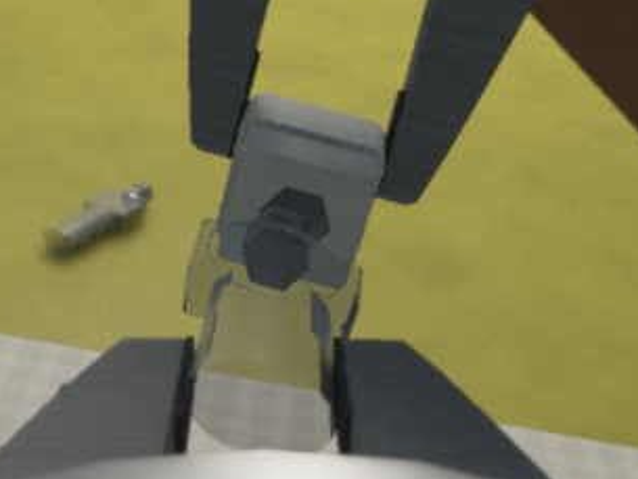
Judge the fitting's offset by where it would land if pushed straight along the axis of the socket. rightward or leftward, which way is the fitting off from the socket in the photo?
leftward
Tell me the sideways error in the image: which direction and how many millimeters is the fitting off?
Left, 2.2 mm
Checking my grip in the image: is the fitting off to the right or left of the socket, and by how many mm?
Left, 2.2 mm
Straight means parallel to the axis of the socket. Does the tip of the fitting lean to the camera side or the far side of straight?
It leans to the far side, by 9°.
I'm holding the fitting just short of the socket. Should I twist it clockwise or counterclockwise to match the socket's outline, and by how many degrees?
Counterclockwise, 3 degrees.
